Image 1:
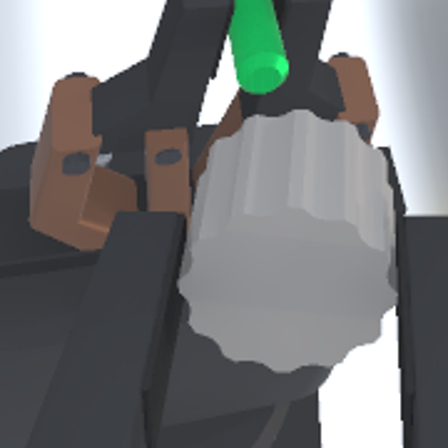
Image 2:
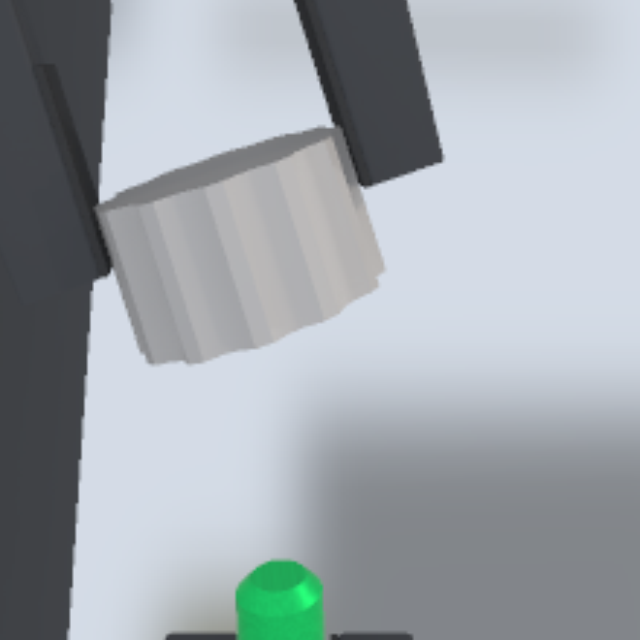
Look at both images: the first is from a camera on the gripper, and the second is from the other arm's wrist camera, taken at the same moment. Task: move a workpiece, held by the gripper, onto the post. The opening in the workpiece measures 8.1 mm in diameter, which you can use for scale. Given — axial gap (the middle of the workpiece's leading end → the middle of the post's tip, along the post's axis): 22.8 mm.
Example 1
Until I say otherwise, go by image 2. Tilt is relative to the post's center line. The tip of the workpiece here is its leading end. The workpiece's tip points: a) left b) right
b
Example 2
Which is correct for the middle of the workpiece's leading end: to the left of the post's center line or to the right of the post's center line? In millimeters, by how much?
0.2 mm left
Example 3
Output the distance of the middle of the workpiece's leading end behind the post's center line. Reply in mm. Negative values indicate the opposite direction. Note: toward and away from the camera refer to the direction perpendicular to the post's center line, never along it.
5.0
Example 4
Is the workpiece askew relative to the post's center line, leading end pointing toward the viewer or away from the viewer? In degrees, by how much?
4° toward
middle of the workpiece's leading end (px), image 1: (295, 187)
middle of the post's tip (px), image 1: (264, 80)
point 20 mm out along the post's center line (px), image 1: (290, 197)
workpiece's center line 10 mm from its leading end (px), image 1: (290, 260)
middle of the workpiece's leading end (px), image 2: (264, 309)
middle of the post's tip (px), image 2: (278, 575)
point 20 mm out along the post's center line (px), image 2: (268, 357)
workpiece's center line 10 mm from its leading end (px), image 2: (231, 207)
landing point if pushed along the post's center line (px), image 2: (275, 545)
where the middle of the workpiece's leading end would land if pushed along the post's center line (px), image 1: (264, 53)
